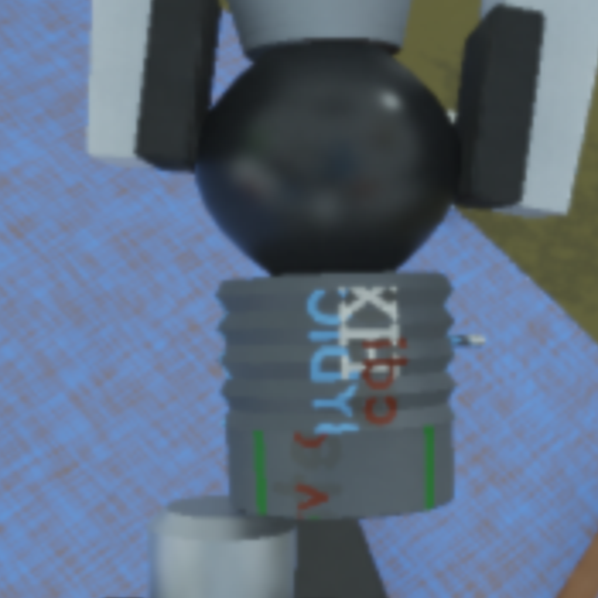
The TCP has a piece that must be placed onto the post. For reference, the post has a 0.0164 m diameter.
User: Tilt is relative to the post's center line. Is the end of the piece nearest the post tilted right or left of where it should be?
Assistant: right

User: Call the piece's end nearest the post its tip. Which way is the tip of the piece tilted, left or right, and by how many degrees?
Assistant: Right, 3.3 degrees

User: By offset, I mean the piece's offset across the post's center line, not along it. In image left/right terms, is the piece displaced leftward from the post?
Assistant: No

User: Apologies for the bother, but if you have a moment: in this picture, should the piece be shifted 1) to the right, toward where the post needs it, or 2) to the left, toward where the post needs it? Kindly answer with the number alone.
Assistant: 2

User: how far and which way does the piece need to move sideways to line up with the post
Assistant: 13.2 mm left

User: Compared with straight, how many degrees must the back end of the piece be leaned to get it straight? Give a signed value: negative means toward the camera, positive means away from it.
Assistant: -2.2°

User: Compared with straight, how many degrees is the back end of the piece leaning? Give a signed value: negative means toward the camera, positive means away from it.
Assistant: +2.2°
